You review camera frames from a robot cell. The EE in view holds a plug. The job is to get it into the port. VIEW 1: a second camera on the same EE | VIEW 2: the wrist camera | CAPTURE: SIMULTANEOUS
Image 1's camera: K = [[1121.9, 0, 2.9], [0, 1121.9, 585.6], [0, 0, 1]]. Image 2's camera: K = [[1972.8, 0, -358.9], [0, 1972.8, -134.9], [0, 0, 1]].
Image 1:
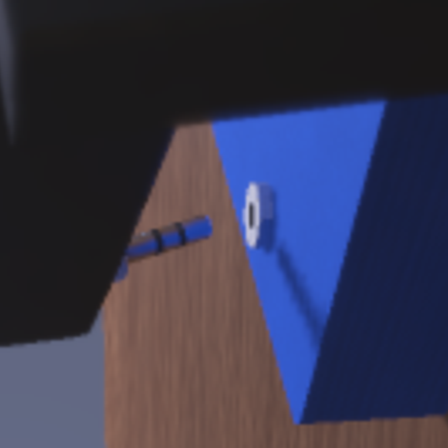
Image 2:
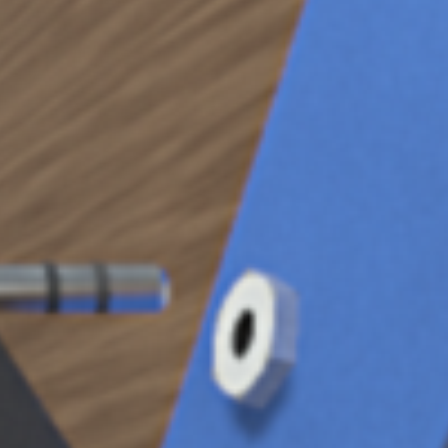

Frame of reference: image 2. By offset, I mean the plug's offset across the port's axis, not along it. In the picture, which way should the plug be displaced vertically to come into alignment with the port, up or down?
Down
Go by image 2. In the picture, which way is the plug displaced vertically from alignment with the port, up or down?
Up
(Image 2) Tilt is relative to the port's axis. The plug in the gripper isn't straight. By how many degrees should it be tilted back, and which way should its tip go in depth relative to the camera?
7°, tip away from the camera
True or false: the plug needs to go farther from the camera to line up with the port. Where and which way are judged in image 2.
False
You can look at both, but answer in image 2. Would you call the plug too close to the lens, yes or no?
No
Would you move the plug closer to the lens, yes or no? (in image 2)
Yes
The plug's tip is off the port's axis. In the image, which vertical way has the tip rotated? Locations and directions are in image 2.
Up
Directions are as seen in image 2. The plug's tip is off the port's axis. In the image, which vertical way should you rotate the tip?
Down
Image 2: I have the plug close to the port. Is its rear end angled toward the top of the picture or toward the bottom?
Bottom
